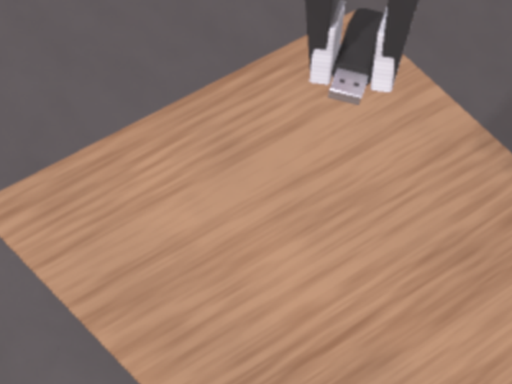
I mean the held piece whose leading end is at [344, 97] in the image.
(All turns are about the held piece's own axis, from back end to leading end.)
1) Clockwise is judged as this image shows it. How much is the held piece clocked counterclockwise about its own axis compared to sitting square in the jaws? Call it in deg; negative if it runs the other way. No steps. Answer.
-9
